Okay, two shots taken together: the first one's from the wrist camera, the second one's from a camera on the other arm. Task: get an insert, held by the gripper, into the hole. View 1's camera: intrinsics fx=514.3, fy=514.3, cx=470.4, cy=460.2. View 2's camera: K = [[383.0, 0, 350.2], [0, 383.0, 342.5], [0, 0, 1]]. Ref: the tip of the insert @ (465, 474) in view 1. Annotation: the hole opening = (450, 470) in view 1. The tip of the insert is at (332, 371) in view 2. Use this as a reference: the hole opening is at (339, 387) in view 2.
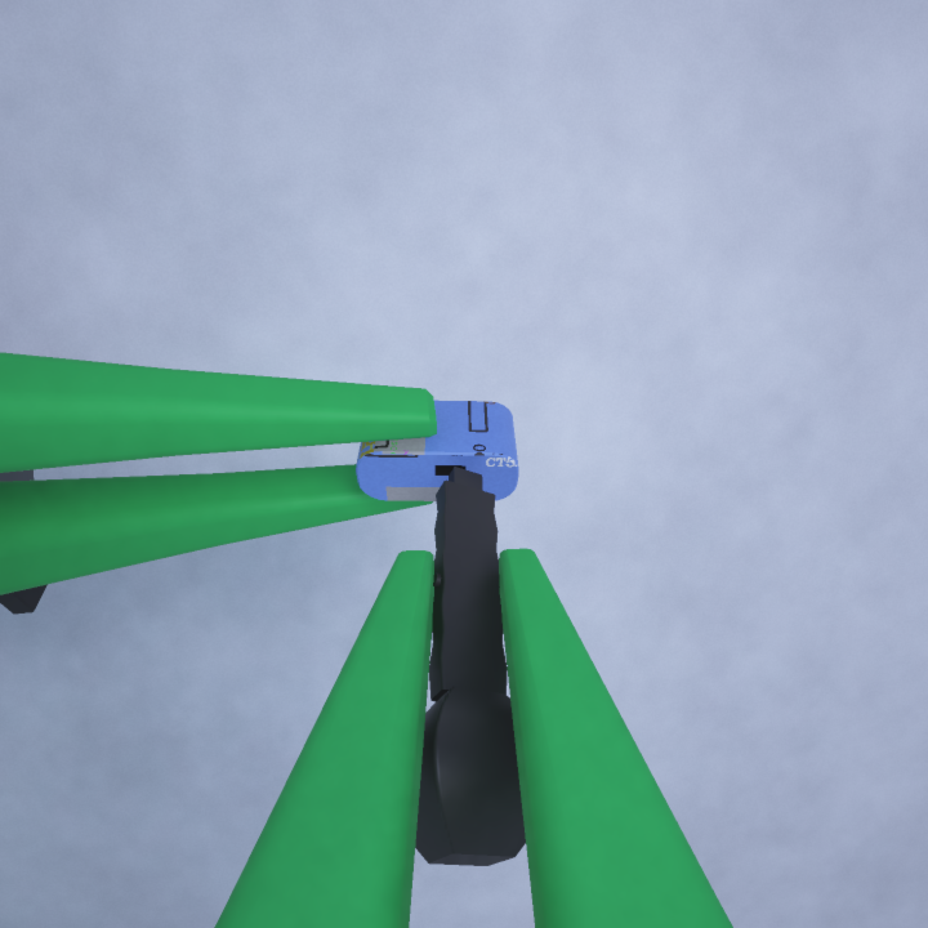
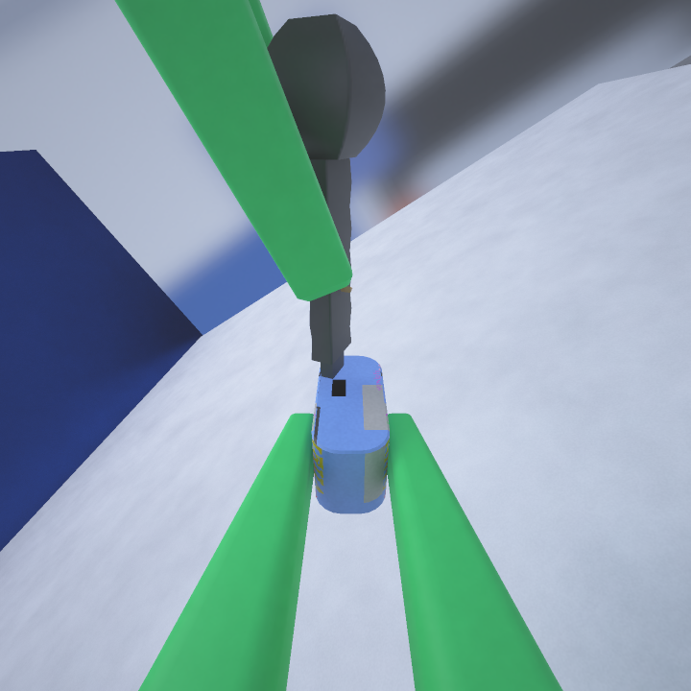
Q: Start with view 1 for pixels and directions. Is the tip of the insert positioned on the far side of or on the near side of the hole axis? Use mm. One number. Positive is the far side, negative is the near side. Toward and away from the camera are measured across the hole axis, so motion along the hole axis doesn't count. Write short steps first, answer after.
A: View 1: tip at (465, 474), hole at (450, 470)
View 2: tip at (332, 371), hole at (339, 387)
Let g be the gap along the axis, d the offset away from view 1's camera, and s the offset to the right in view 1
s ≈ 3.5 mm
In view 1 it looks 0.9 mm out along the axis: 0.72 g + 0.69 d - 0.01 s = 0.9
In view 2 it looks -1.6 mm across the axis (right is positive): 1.0 d + 0.02 s = -1.6
Solving: g = 2.9 mm, d = -1.7 mm
=> -1.7

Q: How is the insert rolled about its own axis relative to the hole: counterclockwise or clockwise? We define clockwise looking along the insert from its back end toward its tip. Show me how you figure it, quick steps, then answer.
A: Across its tip, its midline runs from (451, 470) to (479, 479)
Matched to the hole, that would run from (450, 474) to (480, 475)
So it's rolled about 23° clockwise
=> Clockwise

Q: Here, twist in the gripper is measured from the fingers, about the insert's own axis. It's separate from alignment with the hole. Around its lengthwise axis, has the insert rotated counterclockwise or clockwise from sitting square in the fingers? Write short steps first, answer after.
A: Across its tip, its midline runs from (451, 470) to (479, 479)
Square in the fingers, that would run from (450, 475) to (480, 474)
So it's rolled about 25° clockwise
=> Clockwise

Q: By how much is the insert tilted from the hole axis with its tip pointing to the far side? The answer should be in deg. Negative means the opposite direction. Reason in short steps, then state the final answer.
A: If it were straight, the insert would be seen about 47° from end-on
It's seen about 47° from end-on
Its back end leans 47 - 47 = 0°
=> 0
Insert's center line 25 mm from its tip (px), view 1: (466, 566)
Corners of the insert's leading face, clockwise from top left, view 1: (454, 466), (482, 474), (476, 483), (448, 475)
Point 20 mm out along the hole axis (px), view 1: (449, 538)
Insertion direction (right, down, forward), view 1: [-0.02, -0.71, 0.70]
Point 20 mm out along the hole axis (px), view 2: (337, 318)
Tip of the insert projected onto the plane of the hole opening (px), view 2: (333, 380)
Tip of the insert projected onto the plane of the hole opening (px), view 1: (465, 466)

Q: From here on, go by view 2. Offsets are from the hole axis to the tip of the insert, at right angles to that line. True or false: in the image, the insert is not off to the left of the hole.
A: False

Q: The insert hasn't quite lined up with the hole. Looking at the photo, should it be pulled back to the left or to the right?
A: It should be pulled back to the right.
